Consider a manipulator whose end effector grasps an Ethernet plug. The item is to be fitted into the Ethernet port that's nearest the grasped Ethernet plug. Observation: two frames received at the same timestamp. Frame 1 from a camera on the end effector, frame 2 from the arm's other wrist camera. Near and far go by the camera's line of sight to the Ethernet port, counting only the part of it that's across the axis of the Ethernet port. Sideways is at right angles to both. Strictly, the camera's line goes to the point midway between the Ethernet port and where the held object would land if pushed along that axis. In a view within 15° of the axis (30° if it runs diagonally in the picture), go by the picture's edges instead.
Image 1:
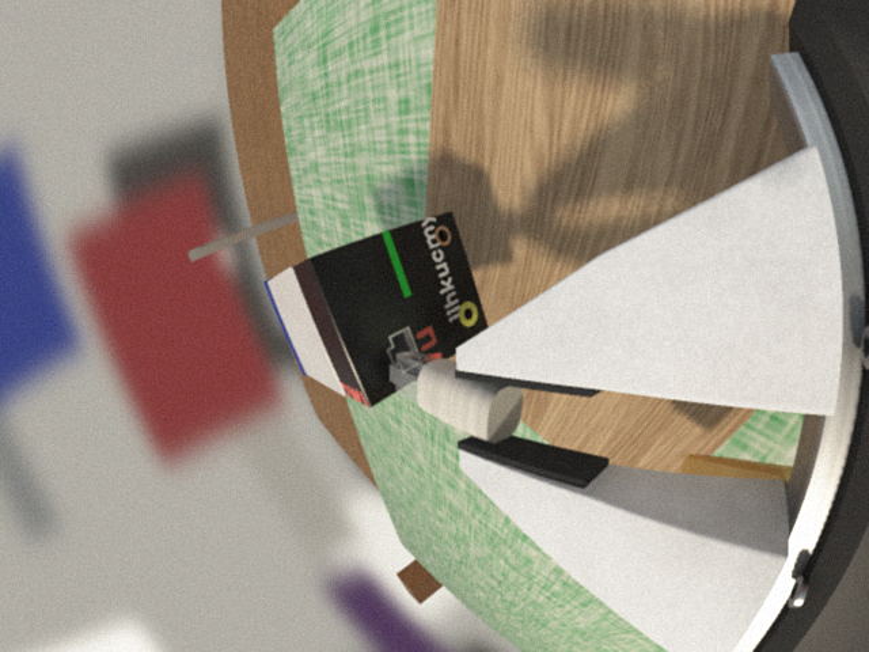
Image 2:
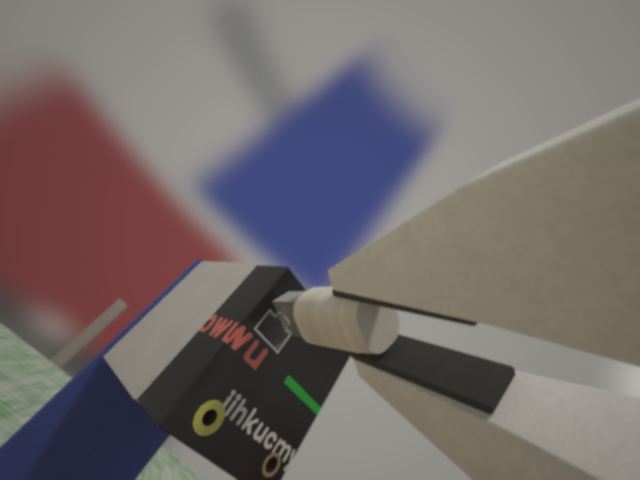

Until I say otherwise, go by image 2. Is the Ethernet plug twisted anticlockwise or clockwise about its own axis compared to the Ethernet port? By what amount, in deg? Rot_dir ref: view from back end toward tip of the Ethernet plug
clockwise, 21°
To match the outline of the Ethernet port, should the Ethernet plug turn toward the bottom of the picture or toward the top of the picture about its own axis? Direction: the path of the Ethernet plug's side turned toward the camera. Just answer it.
down
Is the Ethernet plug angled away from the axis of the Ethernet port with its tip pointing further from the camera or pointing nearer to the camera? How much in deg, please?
further, 7°
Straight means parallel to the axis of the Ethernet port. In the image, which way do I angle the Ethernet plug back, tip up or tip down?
Tip up
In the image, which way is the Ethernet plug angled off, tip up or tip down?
Tip down
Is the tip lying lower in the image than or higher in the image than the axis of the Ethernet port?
higher
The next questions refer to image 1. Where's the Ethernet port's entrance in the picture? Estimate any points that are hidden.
[405, 349]
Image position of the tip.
[404, 370]
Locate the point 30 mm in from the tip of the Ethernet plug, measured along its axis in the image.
[475, 401]
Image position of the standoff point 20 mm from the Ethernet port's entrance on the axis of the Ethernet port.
[444, 356]
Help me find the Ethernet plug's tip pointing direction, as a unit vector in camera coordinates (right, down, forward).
[-0.63, -0.16, 0.76]
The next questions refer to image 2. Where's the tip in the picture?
[287, 312]
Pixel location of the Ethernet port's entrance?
[273, 331]
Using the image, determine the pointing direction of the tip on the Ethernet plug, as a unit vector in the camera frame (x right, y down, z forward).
[-0.60, 0.15, 0.79]
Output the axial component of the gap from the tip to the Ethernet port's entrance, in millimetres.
5.2 mm
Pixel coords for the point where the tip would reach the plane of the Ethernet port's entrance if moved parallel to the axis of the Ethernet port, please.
[277, 310]
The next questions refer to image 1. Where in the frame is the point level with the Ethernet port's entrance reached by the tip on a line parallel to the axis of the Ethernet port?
[395, 368]
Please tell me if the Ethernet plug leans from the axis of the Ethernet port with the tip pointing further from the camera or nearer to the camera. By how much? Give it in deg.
nearer, 5°
